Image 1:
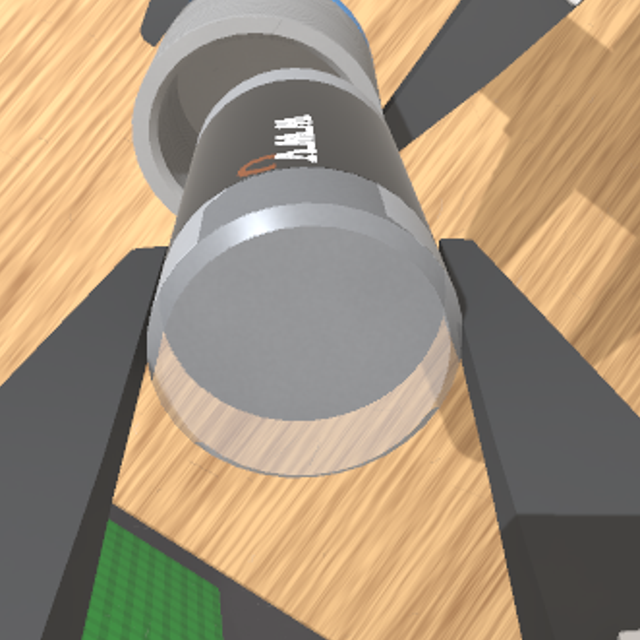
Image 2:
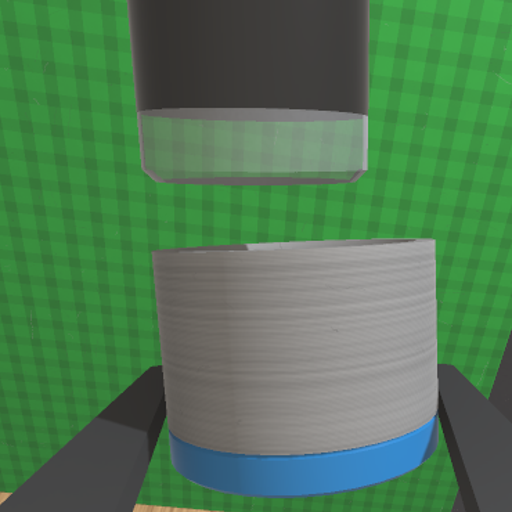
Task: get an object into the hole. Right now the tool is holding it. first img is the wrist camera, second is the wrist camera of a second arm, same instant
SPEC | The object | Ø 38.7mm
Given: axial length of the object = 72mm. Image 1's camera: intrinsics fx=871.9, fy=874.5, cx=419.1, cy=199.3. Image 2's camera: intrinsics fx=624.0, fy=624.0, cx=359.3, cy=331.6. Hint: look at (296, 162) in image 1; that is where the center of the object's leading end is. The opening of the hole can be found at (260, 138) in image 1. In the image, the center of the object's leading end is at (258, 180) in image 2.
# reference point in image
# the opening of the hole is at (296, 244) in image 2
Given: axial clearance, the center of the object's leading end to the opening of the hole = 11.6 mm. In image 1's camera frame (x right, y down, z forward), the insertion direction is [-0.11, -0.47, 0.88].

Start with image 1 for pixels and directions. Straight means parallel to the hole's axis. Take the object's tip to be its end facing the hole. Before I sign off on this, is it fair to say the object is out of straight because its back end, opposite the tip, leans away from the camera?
No
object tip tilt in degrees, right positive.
-2
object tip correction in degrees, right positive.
2
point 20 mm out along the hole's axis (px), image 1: (255, 182)
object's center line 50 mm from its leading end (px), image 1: (304, 276)
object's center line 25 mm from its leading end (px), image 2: (252, 25)
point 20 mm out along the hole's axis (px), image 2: (290, 133)
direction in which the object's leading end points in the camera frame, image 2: [-0.01, 0.96, 0.27]
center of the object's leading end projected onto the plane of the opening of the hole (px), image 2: (262, 246)
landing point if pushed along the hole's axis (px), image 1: (297, 138)
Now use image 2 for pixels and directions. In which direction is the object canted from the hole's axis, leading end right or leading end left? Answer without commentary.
left
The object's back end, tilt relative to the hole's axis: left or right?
right
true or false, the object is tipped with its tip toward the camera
false
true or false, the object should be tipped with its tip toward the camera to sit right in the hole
true
